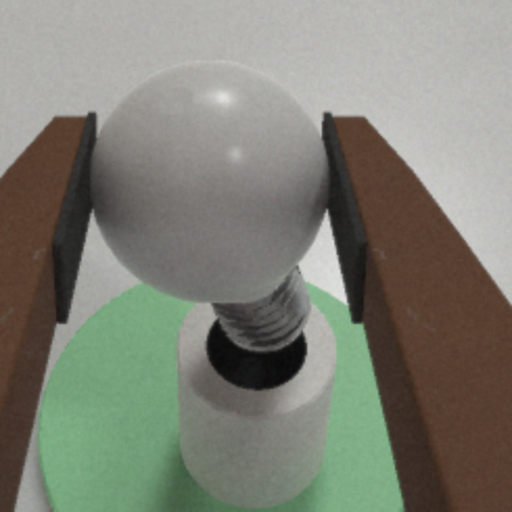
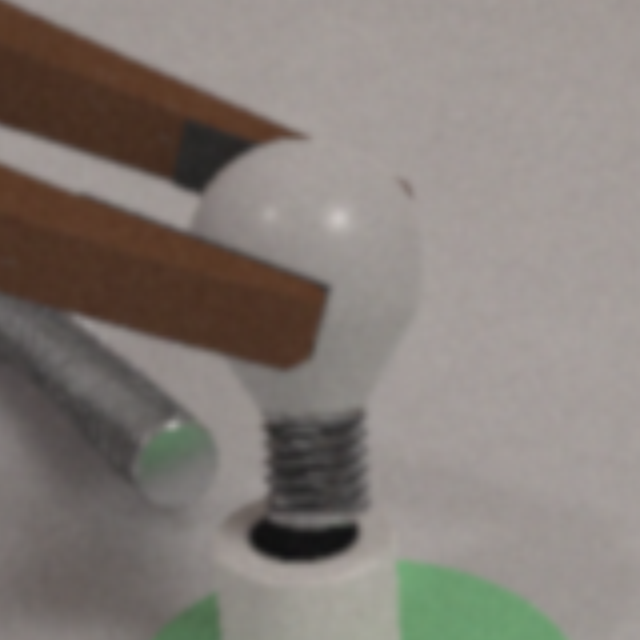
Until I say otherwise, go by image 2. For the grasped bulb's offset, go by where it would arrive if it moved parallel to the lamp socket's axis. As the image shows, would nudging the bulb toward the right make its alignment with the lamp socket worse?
Yes
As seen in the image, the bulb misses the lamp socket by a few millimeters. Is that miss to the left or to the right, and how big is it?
To the right, 2.1 mm
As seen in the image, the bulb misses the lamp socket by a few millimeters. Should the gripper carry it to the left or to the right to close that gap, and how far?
To the left, 2.1 mm
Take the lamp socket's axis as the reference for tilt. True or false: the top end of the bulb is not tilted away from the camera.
False
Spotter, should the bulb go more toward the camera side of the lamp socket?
No
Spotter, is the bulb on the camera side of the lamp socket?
Yes
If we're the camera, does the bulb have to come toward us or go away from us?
away from us
